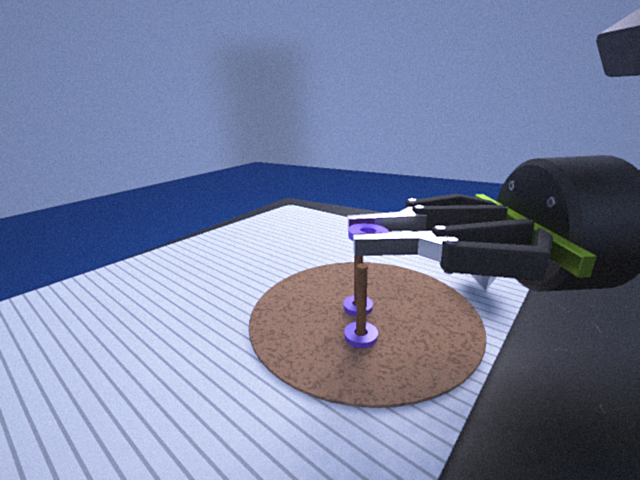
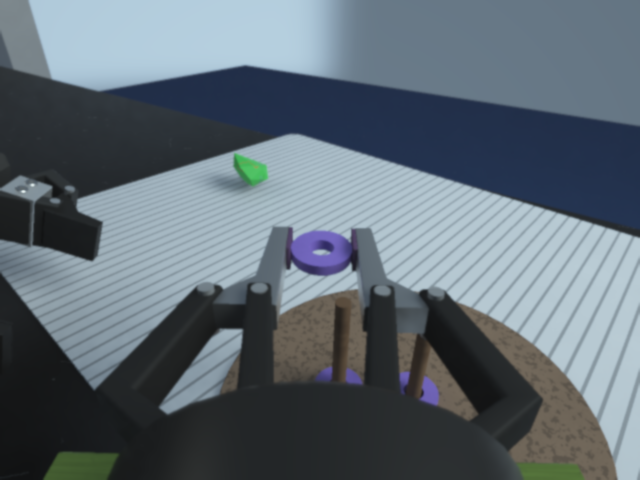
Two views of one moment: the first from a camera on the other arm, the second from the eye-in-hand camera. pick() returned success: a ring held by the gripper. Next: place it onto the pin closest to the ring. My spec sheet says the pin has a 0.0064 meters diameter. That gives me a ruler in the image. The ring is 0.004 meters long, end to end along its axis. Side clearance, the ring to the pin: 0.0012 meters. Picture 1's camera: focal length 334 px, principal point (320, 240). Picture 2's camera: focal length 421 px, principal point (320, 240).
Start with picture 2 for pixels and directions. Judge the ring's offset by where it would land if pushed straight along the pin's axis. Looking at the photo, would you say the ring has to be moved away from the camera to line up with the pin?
Yes
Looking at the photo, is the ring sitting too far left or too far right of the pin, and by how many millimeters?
Too far left, 8.9 mm
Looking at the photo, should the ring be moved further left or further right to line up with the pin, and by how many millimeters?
Further right, 8.9 mm
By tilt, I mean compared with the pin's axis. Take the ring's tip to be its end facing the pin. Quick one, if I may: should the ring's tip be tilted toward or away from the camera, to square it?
Toward
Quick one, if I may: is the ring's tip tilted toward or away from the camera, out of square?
Away
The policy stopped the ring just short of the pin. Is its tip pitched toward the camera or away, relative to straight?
Its tip is pitched away from the camera.
